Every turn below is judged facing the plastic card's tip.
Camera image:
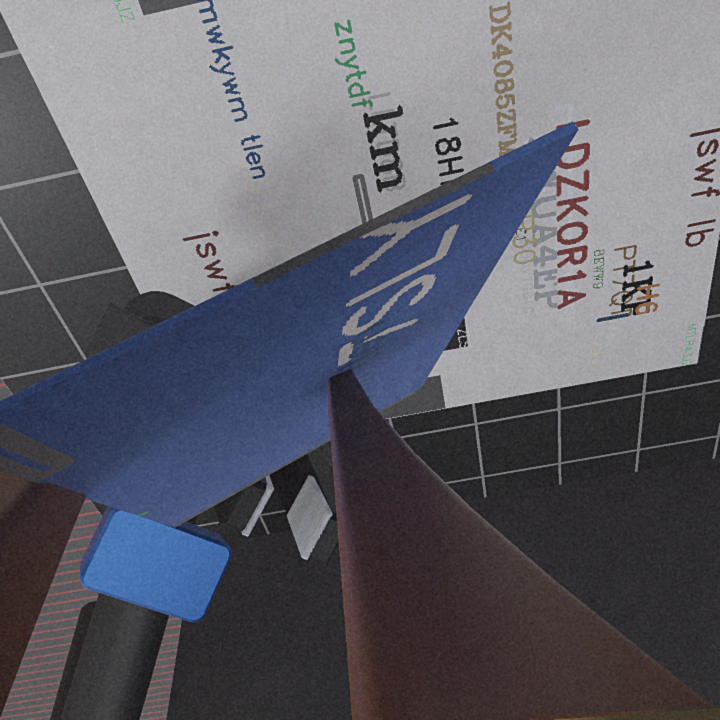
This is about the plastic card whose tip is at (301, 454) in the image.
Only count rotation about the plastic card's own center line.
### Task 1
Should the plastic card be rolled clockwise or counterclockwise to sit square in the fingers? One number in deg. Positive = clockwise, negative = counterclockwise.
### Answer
-28
